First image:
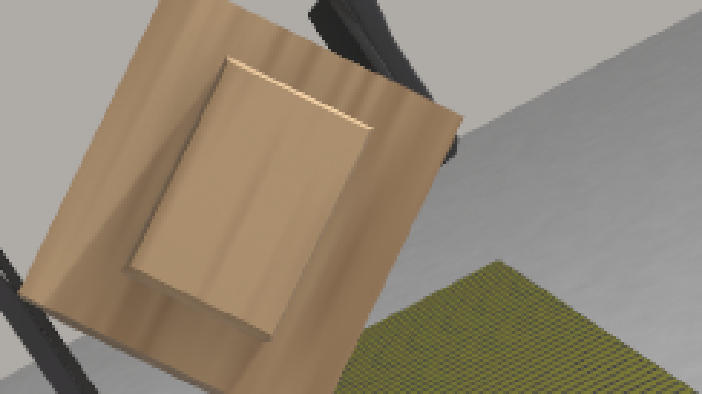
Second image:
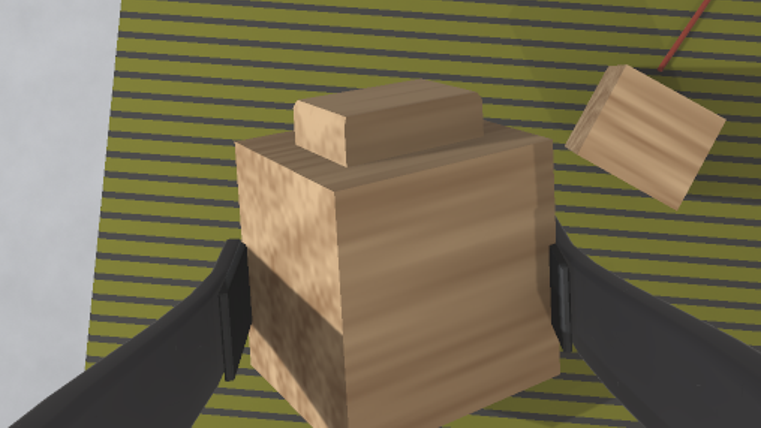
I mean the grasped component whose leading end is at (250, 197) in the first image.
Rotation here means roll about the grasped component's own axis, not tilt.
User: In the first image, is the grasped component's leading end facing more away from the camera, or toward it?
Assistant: toward

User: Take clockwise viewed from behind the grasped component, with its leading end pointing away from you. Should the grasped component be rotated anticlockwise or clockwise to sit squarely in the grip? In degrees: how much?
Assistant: anticlockwise, 30 deg
